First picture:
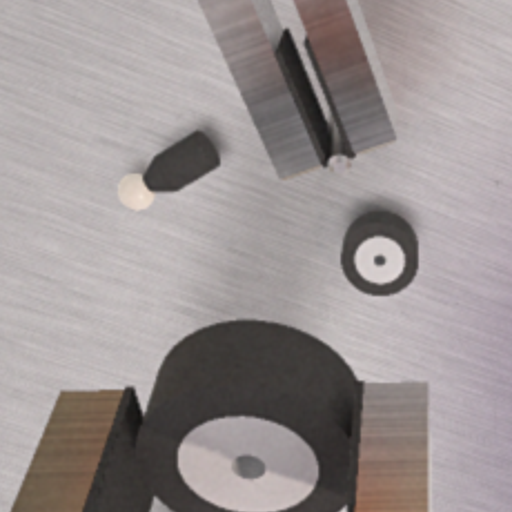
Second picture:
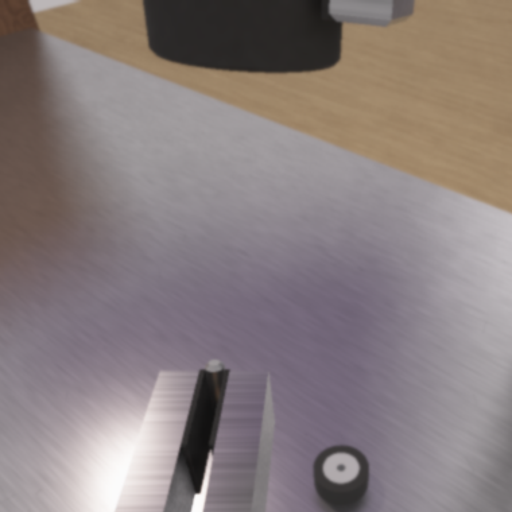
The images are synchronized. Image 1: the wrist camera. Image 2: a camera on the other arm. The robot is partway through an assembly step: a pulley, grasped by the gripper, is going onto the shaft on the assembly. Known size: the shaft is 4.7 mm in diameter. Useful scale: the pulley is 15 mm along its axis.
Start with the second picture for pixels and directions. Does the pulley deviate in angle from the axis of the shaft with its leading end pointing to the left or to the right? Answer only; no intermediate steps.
Left
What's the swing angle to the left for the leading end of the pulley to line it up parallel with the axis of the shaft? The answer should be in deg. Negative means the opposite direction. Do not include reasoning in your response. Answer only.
-3
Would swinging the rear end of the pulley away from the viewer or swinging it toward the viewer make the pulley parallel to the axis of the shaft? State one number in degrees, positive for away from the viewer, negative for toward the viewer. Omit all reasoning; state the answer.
3
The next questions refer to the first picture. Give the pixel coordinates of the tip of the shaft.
(339, 168)
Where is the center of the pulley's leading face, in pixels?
(261, 398)
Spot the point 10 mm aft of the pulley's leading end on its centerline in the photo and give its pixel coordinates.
(253, 442)
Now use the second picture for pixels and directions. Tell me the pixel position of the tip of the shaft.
(214, 362)
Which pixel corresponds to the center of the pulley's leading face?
(247, 56)
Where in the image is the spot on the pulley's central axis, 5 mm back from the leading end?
(246, 21)
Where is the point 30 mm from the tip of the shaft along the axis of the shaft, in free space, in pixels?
(194, 240)
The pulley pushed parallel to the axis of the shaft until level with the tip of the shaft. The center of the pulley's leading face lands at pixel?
(273, 360)
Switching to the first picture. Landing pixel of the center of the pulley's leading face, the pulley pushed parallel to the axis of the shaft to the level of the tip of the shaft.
(277, 193)
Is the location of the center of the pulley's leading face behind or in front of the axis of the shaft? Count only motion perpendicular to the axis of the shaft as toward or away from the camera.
Behind
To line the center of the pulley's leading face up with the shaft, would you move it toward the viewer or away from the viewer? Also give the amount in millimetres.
Toward, 7 mm
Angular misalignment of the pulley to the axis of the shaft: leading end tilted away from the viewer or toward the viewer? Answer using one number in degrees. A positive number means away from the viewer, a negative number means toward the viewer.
1
